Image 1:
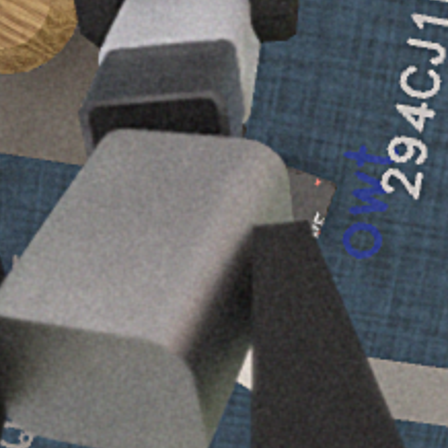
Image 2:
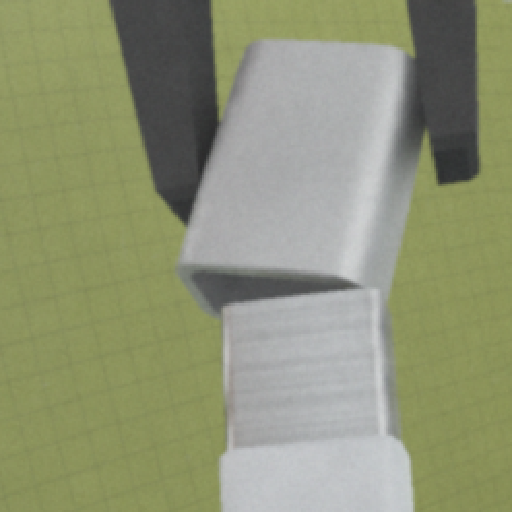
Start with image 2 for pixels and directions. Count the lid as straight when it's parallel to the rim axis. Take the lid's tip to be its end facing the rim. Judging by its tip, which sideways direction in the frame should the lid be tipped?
Right

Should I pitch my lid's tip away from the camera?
Yes.

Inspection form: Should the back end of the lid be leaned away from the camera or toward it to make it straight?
The back end should be leaned 4° toward the camera.

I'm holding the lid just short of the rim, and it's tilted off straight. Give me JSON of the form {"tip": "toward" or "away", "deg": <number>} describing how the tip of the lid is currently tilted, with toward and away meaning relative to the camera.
{"tip": "toward", "deg": 4}

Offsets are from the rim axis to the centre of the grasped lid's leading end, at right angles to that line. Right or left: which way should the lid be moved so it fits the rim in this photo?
right

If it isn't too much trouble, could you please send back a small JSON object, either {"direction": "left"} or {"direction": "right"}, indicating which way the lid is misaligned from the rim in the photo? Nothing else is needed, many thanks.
{"direction": "left"}

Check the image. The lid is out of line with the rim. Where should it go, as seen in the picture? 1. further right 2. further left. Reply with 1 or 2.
1

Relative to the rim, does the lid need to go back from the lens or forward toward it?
Forward toward the lens, 6.0 mm.
